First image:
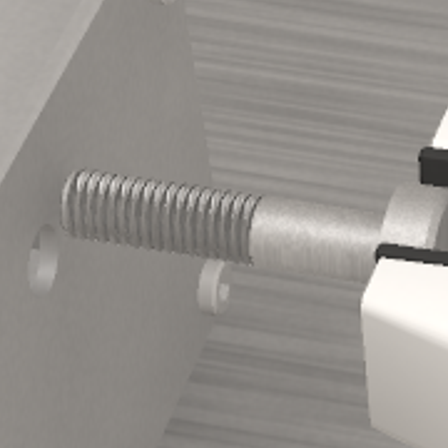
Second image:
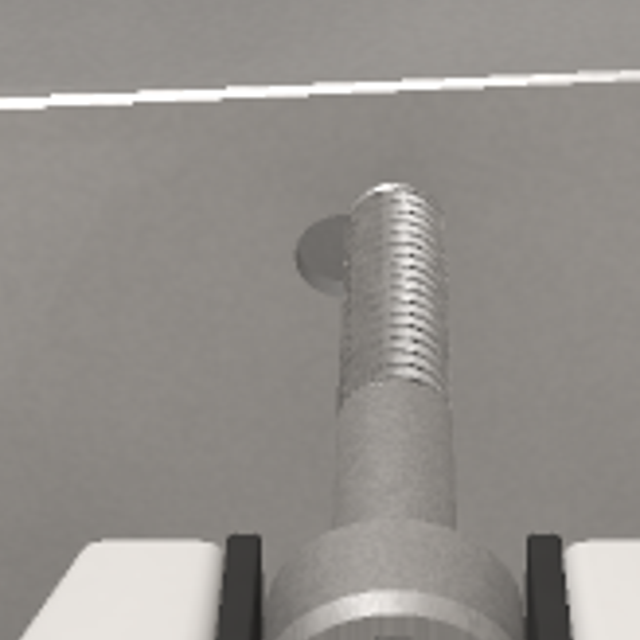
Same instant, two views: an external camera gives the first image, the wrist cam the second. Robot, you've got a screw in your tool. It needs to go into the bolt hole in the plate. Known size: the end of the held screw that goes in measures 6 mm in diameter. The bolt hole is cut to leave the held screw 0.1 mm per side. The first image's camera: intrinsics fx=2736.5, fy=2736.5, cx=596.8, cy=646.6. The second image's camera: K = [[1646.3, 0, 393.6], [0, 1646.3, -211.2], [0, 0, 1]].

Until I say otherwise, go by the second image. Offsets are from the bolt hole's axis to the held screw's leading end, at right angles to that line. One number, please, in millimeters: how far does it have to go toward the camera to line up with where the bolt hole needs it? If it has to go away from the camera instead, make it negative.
-4.3 mm
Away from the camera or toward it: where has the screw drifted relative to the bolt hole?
Toward it
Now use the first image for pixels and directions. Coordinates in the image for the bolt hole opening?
(43, 261)
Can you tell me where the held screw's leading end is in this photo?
(72, 202)
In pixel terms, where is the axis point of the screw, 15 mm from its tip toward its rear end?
(245, 228)
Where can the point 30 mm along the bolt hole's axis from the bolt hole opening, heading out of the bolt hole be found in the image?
(388, 313)
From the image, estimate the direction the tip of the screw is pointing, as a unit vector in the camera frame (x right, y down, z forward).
[-0.97, -0.17, 0.15]
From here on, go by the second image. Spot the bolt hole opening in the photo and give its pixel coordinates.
(345, 257)
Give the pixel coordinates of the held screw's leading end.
(395, 221)
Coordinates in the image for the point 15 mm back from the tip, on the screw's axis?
(394, 404)
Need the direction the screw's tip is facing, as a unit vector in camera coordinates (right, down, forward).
[0.00, -0.38, 0.92]
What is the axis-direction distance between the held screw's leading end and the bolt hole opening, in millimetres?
2.1
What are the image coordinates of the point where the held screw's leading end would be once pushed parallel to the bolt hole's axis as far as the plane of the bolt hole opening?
(395, 200)
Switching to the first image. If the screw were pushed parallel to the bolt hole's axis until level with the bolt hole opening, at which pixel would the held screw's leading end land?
(49, 198)
